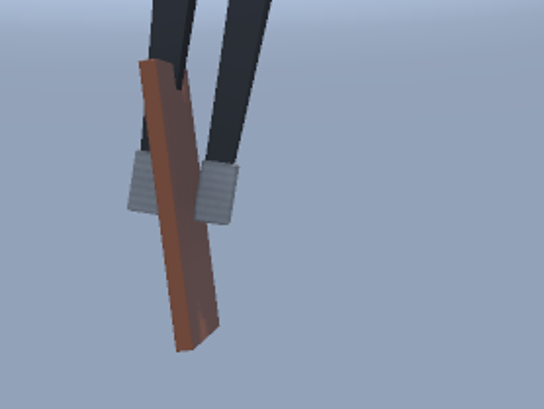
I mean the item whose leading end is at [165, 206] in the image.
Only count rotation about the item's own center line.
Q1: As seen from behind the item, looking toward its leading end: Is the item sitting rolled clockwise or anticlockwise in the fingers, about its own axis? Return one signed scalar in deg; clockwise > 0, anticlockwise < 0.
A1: 16
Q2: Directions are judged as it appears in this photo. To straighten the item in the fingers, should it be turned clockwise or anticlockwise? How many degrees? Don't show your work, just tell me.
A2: clockwise, 16°
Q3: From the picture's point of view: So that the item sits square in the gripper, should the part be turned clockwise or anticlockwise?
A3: clockwise
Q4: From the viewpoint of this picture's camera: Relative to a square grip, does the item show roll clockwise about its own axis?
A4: no
